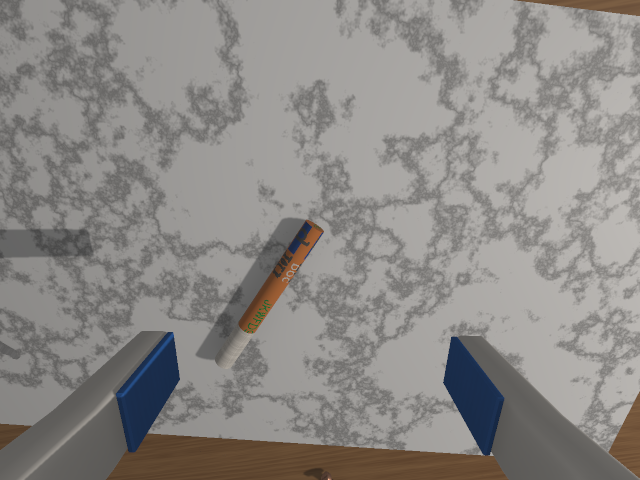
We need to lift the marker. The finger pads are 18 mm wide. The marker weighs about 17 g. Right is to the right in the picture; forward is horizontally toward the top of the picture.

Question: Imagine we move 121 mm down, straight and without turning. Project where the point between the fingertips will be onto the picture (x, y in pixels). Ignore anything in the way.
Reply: (315, 243)

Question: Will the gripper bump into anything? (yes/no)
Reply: no
